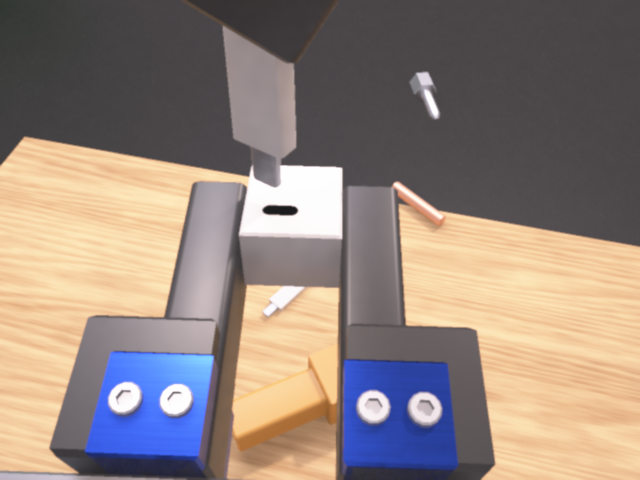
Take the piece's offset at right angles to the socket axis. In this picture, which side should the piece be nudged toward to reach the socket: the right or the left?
It should be nudged toward the right.
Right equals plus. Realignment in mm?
2.4 mm
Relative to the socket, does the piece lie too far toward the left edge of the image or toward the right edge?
It lies too far toward the left edge.
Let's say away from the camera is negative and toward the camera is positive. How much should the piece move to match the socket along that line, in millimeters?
+4.5 mm
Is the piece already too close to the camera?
No
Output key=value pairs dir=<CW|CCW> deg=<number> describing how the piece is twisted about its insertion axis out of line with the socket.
dir=CW deg=32.0
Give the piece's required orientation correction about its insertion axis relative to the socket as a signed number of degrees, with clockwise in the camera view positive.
-32.0°
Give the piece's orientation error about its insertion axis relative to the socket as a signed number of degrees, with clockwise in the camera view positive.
32.0°
